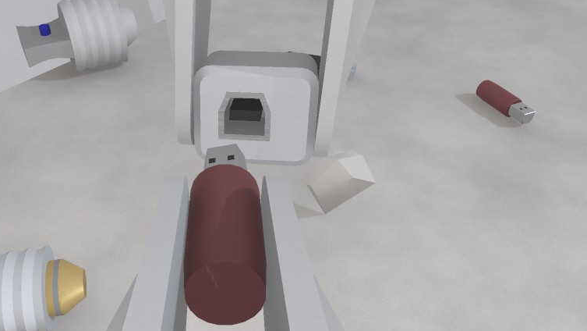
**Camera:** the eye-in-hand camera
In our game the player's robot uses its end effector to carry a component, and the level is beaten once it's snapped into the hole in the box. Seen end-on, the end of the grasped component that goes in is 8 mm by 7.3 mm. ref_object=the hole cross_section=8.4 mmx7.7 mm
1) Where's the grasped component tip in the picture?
[225, 162]

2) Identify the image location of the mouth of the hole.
[244, 116]

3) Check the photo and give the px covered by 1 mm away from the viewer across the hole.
4.7

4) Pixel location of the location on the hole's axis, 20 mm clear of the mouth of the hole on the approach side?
[234, 152]

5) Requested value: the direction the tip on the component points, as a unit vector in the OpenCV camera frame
[0.01, -0.55, 0.83]

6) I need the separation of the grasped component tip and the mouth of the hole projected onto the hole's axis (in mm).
9.3 mm

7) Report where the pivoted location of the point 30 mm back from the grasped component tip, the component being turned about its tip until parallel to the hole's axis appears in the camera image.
[201, 237]

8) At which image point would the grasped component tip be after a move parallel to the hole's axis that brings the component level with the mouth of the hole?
[230, 145]

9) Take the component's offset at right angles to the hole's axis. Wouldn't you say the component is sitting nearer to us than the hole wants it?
No

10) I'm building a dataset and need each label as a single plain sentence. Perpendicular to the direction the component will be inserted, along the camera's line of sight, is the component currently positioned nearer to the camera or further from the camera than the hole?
It is positioned further from the camera.

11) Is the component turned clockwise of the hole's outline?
No.

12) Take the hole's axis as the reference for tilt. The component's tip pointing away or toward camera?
toward

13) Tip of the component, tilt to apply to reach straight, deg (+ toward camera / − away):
-3.6°

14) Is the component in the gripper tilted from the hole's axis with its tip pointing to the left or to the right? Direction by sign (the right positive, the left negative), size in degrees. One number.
-8.0

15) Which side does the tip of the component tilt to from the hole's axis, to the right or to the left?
left
